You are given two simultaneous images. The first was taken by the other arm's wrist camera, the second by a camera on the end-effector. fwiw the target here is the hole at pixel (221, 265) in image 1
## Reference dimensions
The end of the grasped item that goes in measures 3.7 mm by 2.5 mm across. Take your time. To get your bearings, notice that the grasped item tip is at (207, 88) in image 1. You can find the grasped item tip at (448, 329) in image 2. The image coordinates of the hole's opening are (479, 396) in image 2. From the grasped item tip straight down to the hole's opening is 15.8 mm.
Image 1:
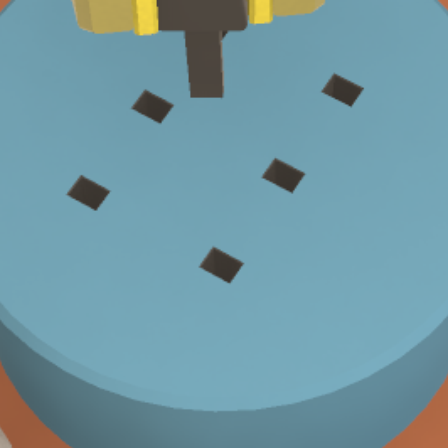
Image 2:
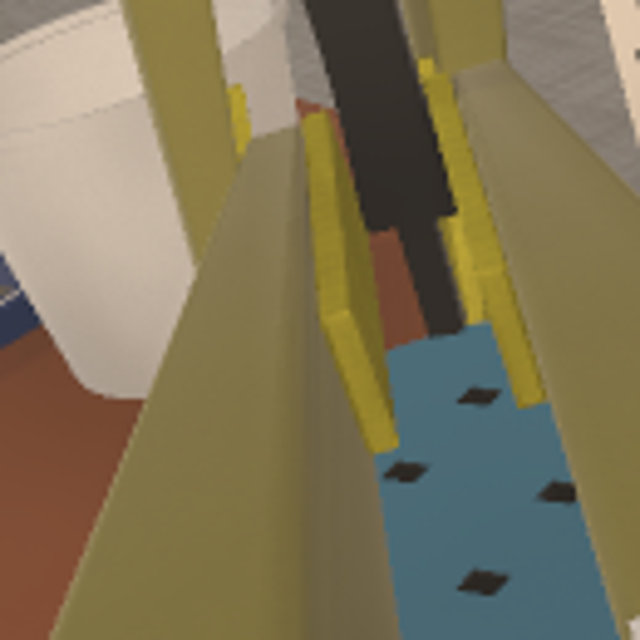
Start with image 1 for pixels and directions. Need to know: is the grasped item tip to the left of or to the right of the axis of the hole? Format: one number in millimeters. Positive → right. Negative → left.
-0.6

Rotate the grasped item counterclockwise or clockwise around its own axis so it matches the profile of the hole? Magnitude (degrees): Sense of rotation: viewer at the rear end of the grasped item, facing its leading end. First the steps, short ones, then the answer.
Across its leading end, its midline runs from (191, 88) to (223, 89)
Matched to the hole, that would run from (193, 81) to (221, 95)
So it's rolled about 30° counterclockwise
Answer: Clockwise, 30 degrees

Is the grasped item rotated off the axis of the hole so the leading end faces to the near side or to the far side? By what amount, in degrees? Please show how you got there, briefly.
If it were straight, the grasped item would be seen about 35° from end-on
It's seen about 36° from end-on
Its rear end leans 36 - 35 = 1° to the far side, so its leading end points to the near side
Answer: Near side, 1 degree

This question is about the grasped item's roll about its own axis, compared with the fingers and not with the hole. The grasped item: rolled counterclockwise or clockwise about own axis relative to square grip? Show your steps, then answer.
Across its leading end, its midline runs from (191, 88) to (223, 89)
Square in the fingers, that would run from (191, 90) to (223, 86)
So it's rolled about 9° clockwise
Answer: Clockwise

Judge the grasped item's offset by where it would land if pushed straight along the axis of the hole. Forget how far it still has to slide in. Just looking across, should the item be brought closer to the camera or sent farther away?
closer
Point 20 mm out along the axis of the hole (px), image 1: (216, 173)
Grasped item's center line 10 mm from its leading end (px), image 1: (202, 30)
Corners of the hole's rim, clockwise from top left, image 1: (213, 248), (242, 263), (229, 282), (200, 266)
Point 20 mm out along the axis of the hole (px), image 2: (430, 235)
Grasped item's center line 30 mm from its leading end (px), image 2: (365, 50)
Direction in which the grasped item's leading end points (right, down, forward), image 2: [0.29, 0.92, 0.25]
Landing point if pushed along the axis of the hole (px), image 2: (488, 460)
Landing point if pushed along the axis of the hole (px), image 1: (211, 166)
